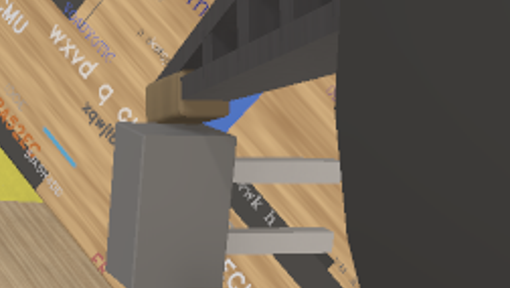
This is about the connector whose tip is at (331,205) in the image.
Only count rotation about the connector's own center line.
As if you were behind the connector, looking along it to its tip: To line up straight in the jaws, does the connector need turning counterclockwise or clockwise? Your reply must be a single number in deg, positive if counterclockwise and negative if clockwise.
15
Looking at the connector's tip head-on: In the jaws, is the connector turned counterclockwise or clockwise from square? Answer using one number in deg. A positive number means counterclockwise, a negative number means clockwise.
15
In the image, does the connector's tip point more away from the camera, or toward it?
Away
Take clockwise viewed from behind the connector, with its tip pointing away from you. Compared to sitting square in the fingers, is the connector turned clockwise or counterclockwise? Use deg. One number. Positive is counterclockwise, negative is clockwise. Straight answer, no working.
-15
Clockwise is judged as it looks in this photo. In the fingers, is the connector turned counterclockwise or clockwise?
Clockwise
